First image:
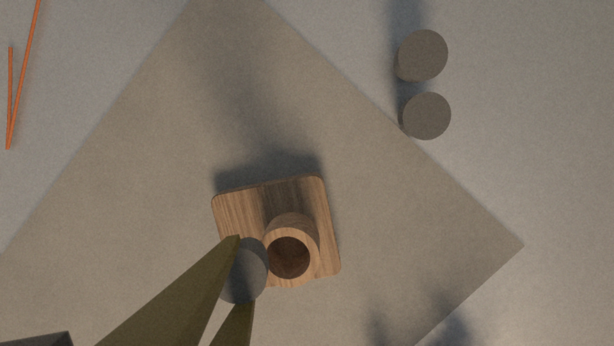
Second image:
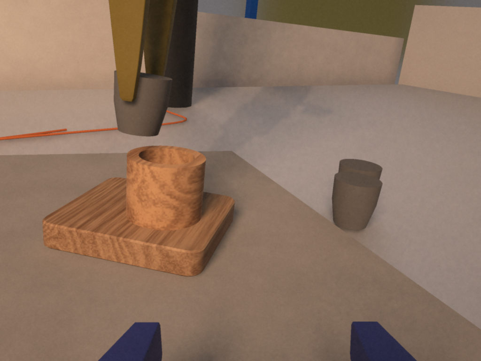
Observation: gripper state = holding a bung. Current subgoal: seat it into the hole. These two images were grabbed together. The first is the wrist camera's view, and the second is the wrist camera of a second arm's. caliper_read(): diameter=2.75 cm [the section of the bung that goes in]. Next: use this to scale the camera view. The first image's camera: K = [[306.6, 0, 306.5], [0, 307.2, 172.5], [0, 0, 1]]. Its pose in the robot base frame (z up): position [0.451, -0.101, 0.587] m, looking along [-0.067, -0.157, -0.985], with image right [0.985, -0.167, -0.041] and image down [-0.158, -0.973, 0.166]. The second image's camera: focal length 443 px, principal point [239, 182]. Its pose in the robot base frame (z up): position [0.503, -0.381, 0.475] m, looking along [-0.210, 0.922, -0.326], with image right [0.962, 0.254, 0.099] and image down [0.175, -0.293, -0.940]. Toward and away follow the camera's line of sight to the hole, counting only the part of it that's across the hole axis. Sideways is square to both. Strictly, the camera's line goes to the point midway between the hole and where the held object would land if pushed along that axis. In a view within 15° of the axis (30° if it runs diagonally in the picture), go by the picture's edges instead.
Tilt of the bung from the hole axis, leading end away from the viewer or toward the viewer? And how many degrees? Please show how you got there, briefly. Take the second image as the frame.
If it were straight, the bung would be seen about 76° from end-on
It's seen about 78° from end-on
Its tail end leans 78 - 76 = 2° away from the viewer, so its leading end points toward the viewer
Answer: 2° toward
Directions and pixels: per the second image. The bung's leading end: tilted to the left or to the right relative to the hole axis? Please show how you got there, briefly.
Leading end at [138, 131]
20 mm back along its center line: [142, 93]
If it were straight, that would be at [139, 93]
The difference has a component of 2.6 px to the right
At about 1.99 px/mm, that's 2.6 / 1.99 = 1.3 mm
Its tail end leans asin(1.3 / 20) = 4° that way, so its leading end points to the left
Answer: Left
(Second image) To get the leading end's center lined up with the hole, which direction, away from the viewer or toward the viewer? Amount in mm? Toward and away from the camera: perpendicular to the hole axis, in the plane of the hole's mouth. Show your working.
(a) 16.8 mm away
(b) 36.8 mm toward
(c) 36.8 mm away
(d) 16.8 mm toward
The second image: leading end at [138, 131], hole at [167, 156]
The first image: leading end at [249, 254], hole at [287, 258]
Let g be the gap along the axis, d the offset away from the second image's camera, and s the offset to the right in the second image
s ≈ -15.0 mm
In the second image it looks 12.0 mm out along the axis: 0.96 g + 0.28 d + 0.01 s = 12.0
In the first image it looks 3.0 mm out along the axis: 0.43 g - 0.61 d - 0.66 s = 3.0
Solving: g = 7.8 mm, d = 16.8 mm
Answer: d
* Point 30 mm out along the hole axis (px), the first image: [281, 283]
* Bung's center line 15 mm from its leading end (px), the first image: [243, 264]
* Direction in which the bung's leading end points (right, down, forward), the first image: [0.01, -0.10, 0.99]
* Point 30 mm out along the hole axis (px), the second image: [169, 96]
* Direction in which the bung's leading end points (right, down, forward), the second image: [-0.16, 0.95, 0.28]
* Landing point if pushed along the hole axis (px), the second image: [138, 145]
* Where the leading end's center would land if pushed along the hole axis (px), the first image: [252, 249]
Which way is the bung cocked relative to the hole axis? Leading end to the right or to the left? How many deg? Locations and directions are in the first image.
1° left
